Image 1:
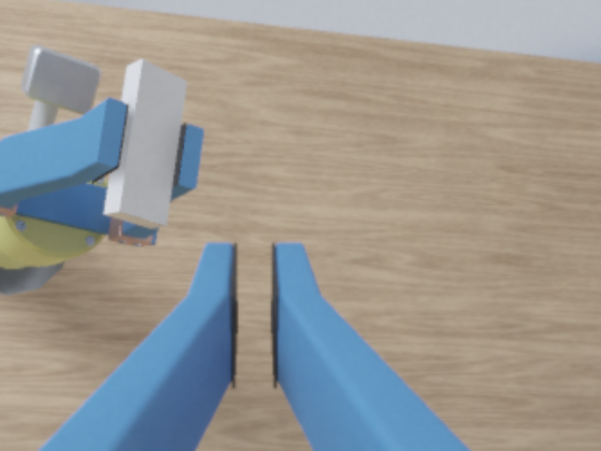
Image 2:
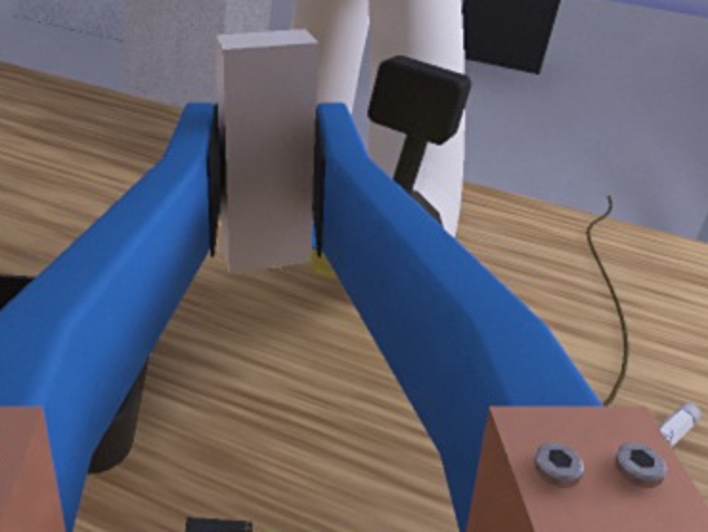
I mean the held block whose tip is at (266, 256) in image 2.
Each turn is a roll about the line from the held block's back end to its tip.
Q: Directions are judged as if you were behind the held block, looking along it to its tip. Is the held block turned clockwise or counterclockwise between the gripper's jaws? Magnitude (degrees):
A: 13° counterclockwise
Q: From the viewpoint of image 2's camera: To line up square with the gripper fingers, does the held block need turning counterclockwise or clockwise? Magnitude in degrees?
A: 13° clockwise
